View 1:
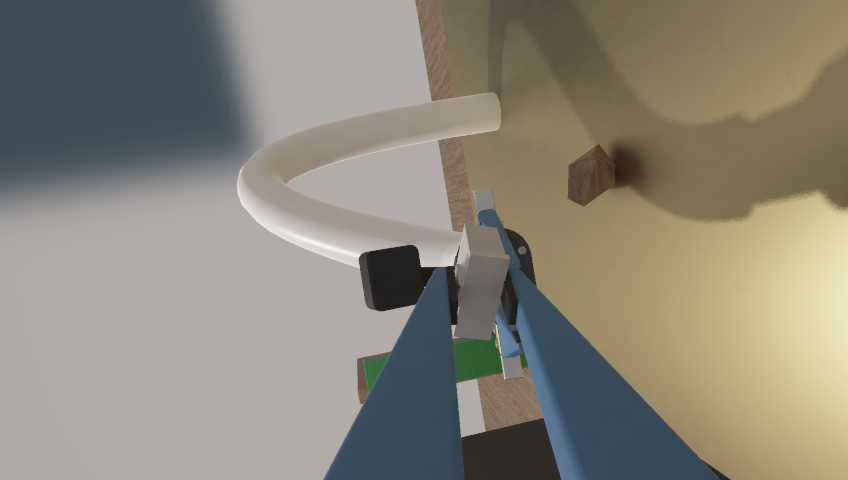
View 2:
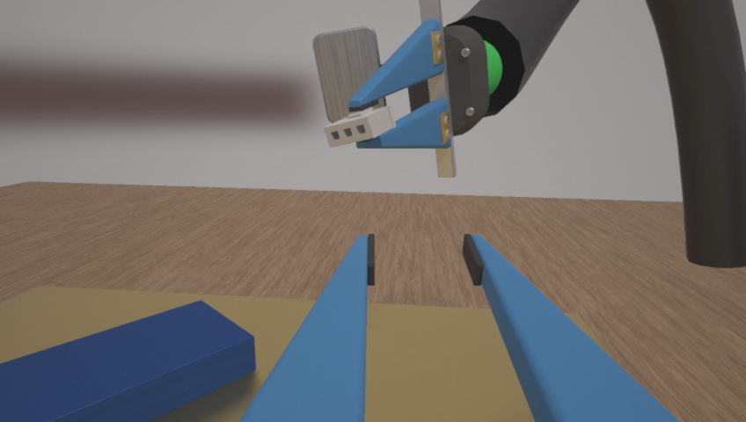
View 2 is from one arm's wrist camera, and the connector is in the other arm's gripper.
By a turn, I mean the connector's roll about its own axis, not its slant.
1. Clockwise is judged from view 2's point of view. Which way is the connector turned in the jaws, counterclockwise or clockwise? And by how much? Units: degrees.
8 degrees counterclockwise
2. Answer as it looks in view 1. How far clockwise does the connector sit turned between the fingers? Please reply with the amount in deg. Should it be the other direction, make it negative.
8
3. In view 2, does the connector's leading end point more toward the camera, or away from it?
toward
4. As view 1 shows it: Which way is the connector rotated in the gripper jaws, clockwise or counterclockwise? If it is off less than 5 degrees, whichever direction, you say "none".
clockwise
